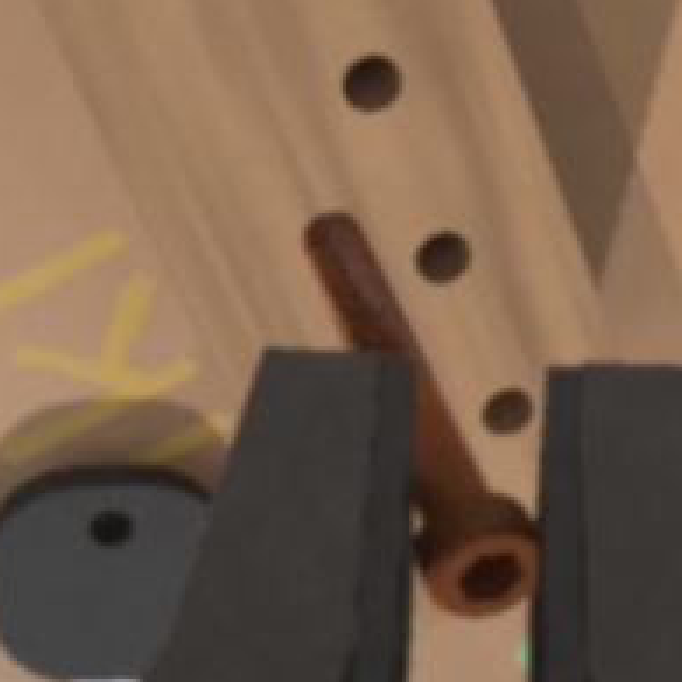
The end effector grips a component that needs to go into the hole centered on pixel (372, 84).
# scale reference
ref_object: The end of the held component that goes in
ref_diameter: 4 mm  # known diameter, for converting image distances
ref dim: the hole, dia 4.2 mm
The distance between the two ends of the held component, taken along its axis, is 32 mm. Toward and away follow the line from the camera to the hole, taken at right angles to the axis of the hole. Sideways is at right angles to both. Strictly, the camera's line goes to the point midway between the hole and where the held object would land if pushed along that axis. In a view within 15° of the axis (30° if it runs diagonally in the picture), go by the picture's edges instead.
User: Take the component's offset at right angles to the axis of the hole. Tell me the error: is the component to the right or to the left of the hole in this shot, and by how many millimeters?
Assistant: To the left, 7 millimeters
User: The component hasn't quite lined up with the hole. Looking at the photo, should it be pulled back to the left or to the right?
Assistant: It should be pulled back to the right.
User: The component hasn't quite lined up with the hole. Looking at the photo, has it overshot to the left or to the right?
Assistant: It has overshot to the left.
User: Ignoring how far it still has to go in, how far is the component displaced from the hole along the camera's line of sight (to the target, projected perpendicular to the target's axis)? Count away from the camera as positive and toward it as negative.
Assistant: +3 mm
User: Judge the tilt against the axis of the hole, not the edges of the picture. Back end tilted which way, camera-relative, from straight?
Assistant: Away from the camera.
